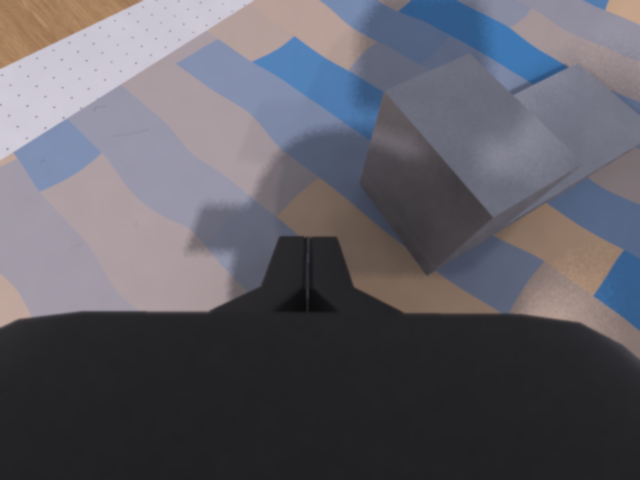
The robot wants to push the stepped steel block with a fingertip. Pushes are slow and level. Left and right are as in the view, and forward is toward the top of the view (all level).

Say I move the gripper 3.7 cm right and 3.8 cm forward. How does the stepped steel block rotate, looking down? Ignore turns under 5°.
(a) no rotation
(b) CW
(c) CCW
b

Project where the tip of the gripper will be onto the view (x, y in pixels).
(412, 163)

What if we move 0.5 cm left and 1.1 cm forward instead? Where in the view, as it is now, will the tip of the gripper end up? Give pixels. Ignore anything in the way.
(293, 229)

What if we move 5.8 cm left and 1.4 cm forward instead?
(129, 217)

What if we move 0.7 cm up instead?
(308, 253)

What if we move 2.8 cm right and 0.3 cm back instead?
(395, 273)
